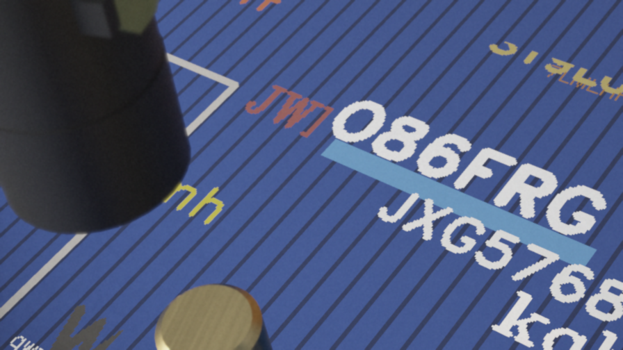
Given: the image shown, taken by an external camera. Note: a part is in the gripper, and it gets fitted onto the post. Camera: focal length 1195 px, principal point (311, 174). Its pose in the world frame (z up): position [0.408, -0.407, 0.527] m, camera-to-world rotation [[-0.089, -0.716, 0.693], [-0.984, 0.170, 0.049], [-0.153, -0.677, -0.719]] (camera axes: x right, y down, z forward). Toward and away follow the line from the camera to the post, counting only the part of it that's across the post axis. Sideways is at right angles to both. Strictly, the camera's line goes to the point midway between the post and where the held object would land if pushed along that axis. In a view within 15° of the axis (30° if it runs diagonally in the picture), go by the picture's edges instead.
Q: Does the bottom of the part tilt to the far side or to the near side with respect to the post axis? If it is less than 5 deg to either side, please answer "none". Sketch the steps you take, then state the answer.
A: If it were straight, the part would be seen about 47° from end-on
It's seen about 50° from end-on
Its rear end leans 50 - 47 = 3° to the far side, so its bottom points to the near side
So: none
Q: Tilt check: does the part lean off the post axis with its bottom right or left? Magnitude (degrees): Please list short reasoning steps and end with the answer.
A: Bottom at (98, 166)
30 mm back along its center line: (53, 32)
If it were straight, that would be at (45, 40)
The difference has a component of 9.9 px right
At about 6.27 px/mm, that's 9.9 / 6.27 = 1.6 mm
Its rear end leans asin(1.6 / 30) = 3° that way, so its bottom points left
So: Left, 3 deg
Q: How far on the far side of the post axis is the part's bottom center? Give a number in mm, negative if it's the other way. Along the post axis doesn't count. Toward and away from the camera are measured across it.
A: -13.9
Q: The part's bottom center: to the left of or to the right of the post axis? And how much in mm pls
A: Left, 8.9 mm
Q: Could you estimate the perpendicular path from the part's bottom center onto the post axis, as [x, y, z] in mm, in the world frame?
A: [15.8, -4.8, 0.0]
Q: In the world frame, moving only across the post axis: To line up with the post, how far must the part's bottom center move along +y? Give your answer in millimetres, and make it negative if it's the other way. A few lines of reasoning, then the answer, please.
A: Move right ≈ 8.9 mm, along [0.27, -0.96, 0.00]
Move to the far side ≈ 13.9 mm, along [0.96, 0.27, 0.00]
y: 8.9 × -0.96 + 13.9 × 0.27 = -4.8 mm
So: -4.8
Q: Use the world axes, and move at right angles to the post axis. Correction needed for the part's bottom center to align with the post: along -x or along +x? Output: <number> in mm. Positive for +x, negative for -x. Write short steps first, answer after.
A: Move right ≈ 8.9 mm, along [0.27, -0.96, 0.00]
Move to the far side ≈ 13.9 mm, along [0.96, 0.27, 0.00]
x: 8.9 × 0.27 + 13.9 × 0.96 = 15.7 mm
So: 15.7
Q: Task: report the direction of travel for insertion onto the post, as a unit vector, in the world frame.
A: [0.00, 0.00, -1.00]
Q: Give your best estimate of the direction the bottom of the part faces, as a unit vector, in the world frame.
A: [-0.05, 0.04, -1.00]
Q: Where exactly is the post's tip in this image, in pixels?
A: (206, 321)
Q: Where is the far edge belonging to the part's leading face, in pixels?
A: (78, 112)
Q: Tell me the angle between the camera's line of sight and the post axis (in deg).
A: 39 deg
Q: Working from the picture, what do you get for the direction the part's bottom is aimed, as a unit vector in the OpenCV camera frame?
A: [0.12, 0.72, 0.68]
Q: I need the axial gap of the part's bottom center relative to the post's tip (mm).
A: 70.0 mm
